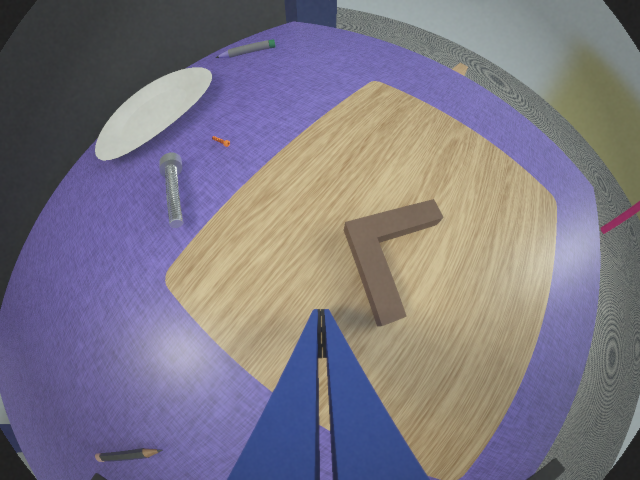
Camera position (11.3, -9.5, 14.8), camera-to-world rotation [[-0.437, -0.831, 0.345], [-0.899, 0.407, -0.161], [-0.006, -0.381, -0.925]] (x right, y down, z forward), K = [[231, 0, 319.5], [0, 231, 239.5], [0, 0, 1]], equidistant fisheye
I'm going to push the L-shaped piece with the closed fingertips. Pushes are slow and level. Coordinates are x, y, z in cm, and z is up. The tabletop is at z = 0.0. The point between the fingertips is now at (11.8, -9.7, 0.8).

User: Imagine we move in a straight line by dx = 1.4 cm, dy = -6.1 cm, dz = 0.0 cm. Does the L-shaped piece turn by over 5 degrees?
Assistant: Yes

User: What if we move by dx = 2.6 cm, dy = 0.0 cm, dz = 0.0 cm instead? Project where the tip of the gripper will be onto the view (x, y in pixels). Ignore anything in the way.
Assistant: (302, 282)

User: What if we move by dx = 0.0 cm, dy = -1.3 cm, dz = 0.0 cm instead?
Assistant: (340, 311)

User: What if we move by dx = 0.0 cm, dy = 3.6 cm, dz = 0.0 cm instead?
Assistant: (267, 344)
